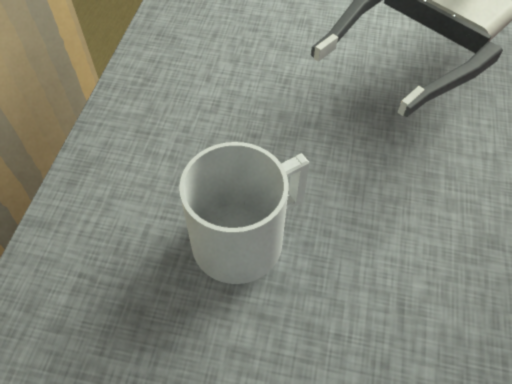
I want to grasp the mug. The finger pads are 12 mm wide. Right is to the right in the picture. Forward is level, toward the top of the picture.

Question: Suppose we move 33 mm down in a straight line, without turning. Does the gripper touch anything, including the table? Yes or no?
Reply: No
